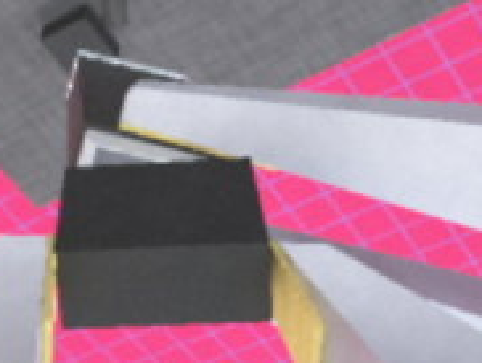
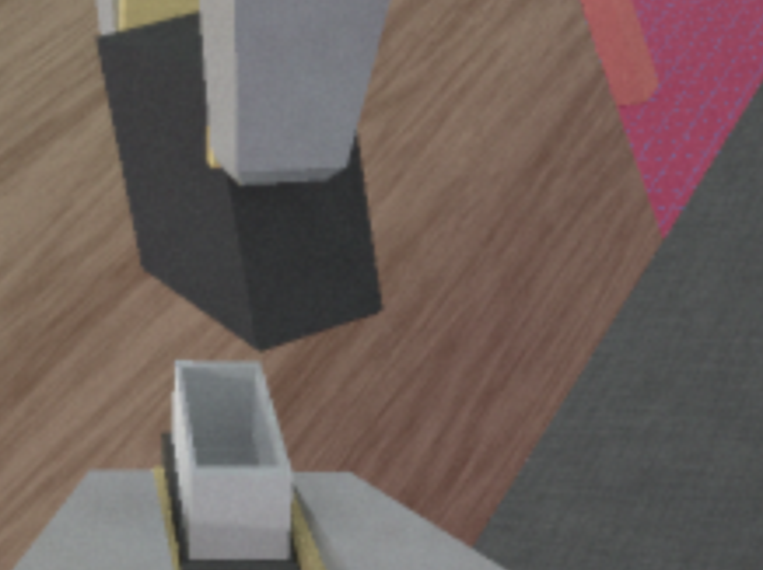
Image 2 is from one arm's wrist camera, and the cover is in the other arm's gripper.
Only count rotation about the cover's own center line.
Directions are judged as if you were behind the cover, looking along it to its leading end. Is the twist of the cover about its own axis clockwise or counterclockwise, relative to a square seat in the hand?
counterclockwise
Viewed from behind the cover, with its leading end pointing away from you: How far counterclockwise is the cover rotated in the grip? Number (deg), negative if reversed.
+7
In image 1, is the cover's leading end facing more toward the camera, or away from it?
away
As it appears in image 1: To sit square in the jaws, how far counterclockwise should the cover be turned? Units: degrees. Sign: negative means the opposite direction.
-7
